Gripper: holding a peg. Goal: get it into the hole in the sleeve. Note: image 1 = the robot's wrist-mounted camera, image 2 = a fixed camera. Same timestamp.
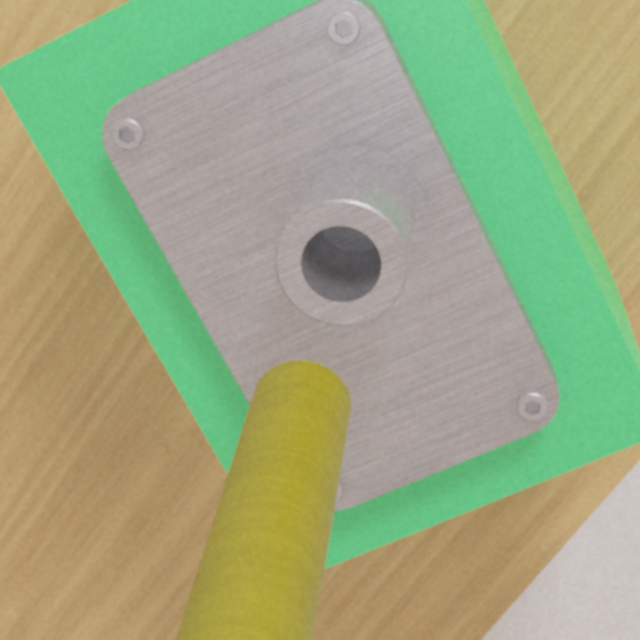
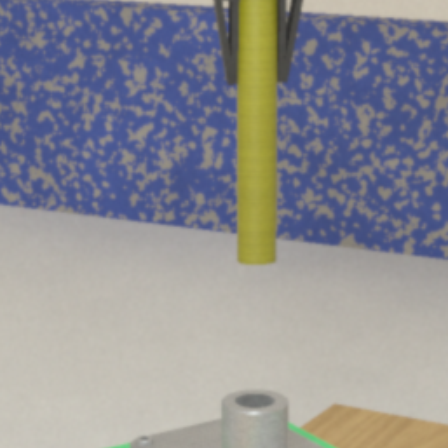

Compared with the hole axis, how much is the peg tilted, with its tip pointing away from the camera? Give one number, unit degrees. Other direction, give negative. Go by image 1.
-4.6
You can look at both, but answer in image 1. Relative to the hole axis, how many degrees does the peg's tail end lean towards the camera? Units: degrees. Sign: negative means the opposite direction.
-4.6
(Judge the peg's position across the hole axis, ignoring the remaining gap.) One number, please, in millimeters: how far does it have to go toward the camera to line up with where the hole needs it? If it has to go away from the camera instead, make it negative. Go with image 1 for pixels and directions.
+1.5 mm
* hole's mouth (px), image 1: (341, 264)
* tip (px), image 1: (302, 403)
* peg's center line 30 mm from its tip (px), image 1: (260, 576)
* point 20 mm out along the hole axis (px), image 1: (326, 315)
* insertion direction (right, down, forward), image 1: [0.05, -0.29, 0.95]
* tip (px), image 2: (257, 261)
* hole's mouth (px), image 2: (255, 400)
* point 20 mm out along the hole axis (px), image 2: (255, 337)
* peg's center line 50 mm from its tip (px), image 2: (257, 85)
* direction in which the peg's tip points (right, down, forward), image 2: [0.04, 0.93, 0.36]
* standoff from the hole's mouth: 42.6 mm
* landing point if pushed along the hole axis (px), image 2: (255, 398)
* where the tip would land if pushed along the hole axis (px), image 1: (339, 274)
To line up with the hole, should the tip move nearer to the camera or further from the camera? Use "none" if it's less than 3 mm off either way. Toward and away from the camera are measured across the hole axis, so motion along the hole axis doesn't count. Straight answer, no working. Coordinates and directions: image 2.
none
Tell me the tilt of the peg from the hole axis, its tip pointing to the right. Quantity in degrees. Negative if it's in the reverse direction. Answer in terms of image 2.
0.7
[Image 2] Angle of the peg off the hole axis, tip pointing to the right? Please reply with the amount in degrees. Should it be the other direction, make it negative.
0.7
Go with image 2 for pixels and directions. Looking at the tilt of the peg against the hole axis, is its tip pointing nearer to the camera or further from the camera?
nearer
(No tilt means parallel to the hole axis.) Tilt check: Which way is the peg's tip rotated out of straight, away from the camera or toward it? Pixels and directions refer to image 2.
The tip is rotated 4.8° toward the camera.
